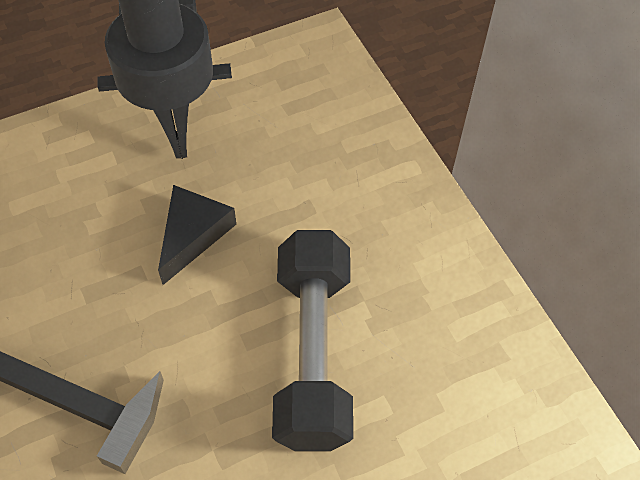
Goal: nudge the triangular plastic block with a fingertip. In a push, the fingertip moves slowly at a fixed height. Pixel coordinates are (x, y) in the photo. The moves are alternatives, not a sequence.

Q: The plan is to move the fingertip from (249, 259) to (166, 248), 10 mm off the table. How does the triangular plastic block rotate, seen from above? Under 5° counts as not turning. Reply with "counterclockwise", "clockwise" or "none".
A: clockwise

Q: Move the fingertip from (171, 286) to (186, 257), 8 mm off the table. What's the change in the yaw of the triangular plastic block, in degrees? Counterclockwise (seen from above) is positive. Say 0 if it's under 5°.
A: -13

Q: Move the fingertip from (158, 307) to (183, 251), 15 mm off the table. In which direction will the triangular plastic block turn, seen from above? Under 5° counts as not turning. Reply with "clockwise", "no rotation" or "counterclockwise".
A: clockwise

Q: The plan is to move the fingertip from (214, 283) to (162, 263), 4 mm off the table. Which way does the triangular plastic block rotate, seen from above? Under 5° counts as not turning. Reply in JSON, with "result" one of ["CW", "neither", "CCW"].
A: {"result": "CW"}

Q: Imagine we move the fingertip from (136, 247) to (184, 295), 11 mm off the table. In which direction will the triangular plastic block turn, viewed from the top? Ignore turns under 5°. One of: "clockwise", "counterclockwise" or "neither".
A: counterclockwise

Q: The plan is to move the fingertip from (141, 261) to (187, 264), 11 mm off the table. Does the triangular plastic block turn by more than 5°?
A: Yes

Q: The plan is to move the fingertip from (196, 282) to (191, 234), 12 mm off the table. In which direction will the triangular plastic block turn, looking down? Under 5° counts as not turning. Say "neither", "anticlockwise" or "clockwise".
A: clockwise
